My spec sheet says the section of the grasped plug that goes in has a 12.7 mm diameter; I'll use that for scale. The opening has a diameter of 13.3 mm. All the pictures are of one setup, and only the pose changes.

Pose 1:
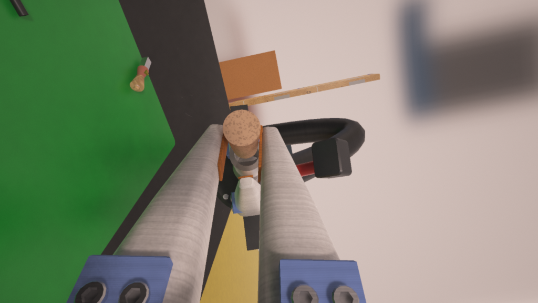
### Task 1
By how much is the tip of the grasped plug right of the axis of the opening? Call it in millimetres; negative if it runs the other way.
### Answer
0.0
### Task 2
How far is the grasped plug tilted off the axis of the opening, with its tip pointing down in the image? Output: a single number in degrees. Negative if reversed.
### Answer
0.0
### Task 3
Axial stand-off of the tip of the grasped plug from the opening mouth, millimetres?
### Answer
Can't tell exactly from nearly end-on: roughly 10 to 26 mm. A look from the side would settle it.

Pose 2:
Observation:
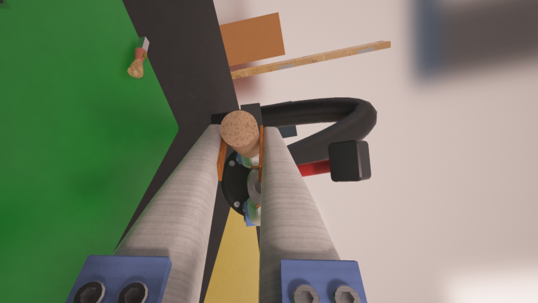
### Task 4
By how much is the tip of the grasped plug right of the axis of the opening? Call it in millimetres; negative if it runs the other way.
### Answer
-8.8
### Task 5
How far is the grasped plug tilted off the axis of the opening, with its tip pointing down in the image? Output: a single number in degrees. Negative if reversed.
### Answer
6.3
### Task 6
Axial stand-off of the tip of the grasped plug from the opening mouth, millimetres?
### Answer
Can't tell exactly from nearly end-on: roughly 0 to 7 mm. A look from the side would settle it.

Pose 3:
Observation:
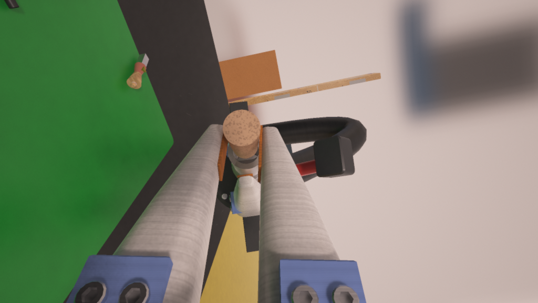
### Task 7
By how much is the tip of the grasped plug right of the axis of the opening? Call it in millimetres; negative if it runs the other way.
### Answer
0.0
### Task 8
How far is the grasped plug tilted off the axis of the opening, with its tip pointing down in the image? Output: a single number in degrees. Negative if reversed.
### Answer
0.0
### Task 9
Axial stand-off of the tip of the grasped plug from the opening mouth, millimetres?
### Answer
Can't tell exactly from nearly end-on: roughly 2 to 17 mm. A look from the side would settle it.

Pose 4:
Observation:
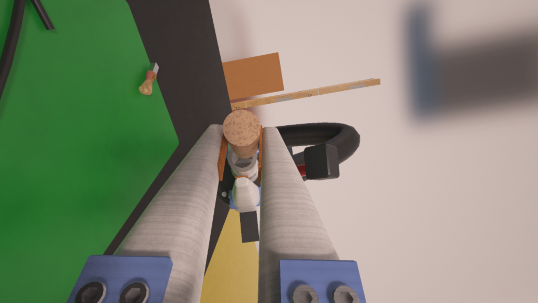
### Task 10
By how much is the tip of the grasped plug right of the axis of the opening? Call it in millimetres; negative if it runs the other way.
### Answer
3.7
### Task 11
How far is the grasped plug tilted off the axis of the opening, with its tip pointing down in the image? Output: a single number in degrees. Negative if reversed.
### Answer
0.0
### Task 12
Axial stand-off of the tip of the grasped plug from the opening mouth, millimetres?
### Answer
Can't tell exactly from nearly end-on: roughly 35 to 53 mm. A look from the side would settle it.

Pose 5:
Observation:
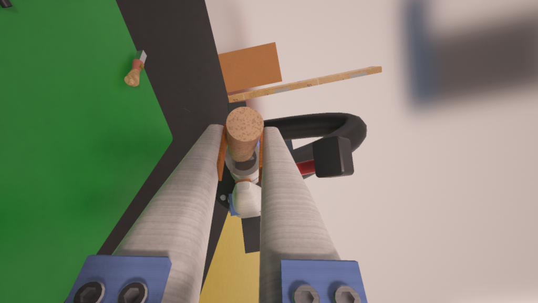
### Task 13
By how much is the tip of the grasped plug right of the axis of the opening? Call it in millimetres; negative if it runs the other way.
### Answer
-0.7
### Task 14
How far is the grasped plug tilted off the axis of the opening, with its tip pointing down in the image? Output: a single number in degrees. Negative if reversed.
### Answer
7.5
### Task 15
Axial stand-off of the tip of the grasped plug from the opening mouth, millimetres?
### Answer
Can't tell exactly from nearly end-on: roughly 2 to 17 mm. A look from the side would settle it.

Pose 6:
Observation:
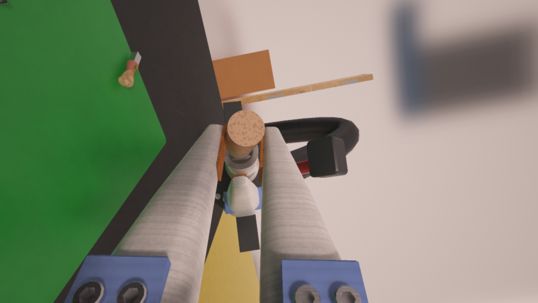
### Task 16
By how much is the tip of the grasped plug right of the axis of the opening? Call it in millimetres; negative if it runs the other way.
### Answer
-0.1
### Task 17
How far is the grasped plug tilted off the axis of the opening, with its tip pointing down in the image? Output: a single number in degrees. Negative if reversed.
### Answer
-0.4
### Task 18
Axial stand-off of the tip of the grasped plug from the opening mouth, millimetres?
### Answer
Can't tell exactly from nearly end-on: roughly 2 to 17 mm. A look from the side would settle it.

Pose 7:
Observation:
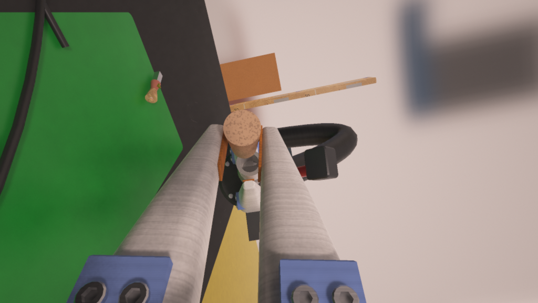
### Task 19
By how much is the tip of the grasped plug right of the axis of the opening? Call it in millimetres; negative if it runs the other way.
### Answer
-0.9
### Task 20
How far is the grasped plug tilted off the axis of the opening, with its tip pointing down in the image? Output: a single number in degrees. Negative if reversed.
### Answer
0.0
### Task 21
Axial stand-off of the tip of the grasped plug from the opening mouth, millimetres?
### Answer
Can't tell exactly from nearly end-on: roughly 52 to 71 mm. A look from the side would settle it.

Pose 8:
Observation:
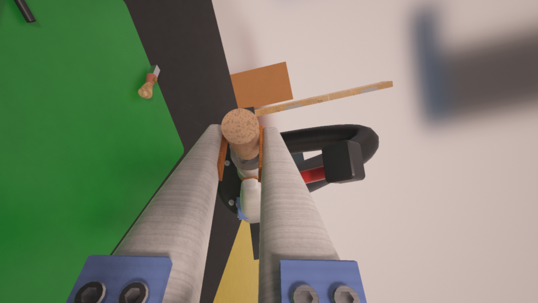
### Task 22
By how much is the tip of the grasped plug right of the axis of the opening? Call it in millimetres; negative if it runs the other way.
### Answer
0.0
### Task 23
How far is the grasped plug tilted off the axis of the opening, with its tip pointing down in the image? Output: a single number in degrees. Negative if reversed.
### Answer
0.1
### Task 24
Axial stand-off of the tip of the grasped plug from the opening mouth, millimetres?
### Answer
Can't tell exactly from nearly end-on: roughly 0 to 15 mm. A look from the side would settle it.
